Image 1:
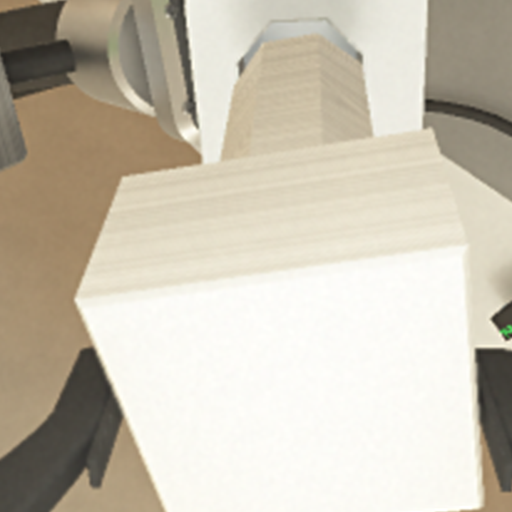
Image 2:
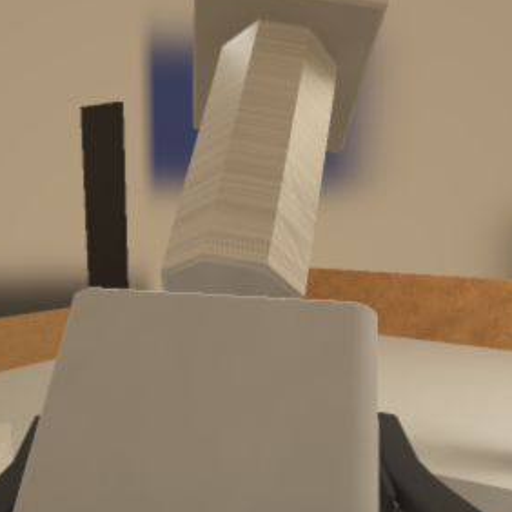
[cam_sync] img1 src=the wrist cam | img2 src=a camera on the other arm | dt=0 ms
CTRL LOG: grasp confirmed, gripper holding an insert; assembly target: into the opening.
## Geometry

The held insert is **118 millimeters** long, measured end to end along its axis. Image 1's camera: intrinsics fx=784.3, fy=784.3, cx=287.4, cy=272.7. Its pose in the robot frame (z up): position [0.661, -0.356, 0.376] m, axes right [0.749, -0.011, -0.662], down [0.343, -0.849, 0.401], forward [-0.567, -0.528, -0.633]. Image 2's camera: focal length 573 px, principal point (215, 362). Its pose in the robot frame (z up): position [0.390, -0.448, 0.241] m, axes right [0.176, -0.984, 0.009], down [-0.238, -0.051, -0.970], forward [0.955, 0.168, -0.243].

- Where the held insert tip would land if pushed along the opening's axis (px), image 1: (300, 76)
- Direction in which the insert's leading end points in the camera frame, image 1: [0.02, -0.58, 0.81]
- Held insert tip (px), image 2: (229, 303)

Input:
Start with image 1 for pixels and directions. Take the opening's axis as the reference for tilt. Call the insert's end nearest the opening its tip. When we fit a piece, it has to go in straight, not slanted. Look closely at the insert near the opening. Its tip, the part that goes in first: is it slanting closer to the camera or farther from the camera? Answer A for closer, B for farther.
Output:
A

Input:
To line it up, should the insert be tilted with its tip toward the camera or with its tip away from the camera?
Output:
Tilt it 3.7° with its tip away from the camera.
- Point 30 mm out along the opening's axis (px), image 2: (245, 265)
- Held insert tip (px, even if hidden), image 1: (301, 98)
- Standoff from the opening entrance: 18.3 mm
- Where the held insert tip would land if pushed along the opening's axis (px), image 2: (220, 369)
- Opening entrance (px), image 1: (301, 85)
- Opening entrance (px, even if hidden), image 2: (232, 370)
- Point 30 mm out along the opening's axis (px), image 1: (303, 123)

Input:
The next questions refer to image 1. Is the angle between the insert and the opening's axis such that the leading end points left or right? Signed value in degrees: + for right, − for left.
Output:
1.3
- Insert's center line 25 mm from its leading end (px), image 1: (301, 139)

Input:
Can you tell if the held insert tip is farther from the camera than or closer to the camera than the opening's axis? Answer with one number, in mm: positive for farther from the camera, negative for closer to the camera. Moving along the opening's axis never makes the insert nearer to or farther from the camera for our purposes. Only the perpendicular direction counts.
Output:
-2.7

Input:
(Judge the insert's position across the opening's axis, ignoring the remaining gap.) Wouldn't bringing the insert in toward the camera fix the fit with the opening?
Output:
No
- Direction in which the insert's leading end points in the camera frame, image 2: [-0.19, 0.89, -0.42]
